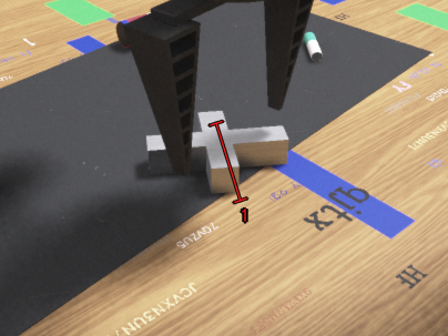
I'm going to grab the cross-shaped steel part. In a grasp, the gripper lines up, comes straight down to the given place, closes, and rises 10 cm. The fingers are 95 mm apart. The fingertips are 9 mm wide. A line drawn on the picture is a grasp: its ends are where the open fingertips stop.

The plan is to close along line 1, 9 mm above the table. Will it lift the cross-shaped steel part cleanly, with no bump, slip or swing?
Yes.
